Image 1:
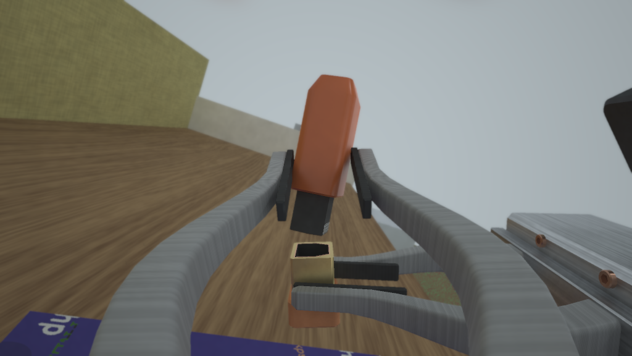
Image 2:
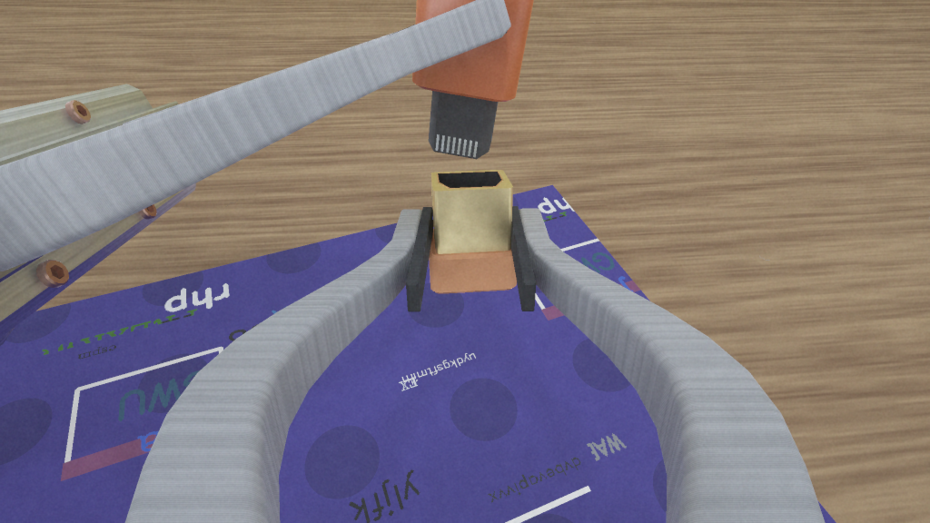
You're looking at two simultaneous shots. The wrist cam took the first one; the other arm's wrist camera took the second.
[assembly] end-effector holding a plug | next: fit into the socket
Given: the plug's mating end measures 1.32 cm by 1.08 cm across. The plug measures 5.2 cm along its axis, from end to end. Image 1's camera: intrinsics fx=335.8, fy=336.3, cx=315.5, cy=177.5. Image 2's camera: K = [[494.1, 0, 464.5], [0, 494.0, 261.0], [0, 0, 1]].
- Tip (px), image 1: [309, 230]
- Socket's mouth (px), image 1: [312, 249]
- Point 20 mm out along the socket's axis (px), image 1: [310, 194]
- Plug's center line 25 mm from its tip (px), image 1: [323, 159]
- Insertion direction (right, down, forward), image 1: [0.03, 0.99, 0.13]
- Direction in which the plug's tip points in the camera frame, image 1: [-0.19, 0.98, 0.01]
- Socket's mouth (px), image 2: [470, 179]
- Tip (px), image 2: [459, 145]
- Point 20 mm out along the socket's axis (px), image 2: [469, 84]
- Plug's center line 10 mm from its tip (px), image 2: [464, 99]
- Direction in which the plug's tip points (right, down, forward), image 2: [-0.12, 0.78, 0.61]
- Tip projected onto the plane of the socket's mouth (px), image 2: [459, 179]
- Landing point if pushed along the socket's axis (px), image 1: [310, 251]
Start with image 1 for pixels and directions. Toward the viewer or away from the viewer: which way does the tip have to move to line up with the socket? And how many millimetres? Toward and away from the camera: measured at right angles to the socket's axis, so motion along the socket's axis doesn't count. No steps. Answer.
2.2 mm away
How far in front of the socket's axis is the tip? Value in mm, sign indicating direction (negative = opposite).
2.2
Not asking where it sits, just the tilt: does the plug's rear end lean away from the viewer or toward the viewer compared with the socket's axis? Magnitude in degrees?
6° away
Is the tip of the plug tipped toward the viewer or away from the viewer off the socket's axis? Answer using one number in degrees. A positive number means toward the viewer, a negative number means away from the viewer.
6
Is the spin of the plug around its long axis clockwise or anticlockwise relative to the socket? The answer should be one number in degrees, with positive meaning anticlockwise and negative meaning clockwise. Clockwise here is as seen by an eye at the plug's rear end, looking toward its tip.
-13
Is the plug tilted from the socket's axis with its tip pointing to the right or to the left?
Left
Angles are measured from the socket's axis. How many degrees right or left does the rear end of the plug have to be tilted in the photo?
13° left.
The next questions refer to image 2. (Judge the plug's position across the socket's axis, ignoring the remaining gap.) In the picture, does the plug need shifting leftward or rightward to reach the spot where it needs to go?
It needs shifting rightward.
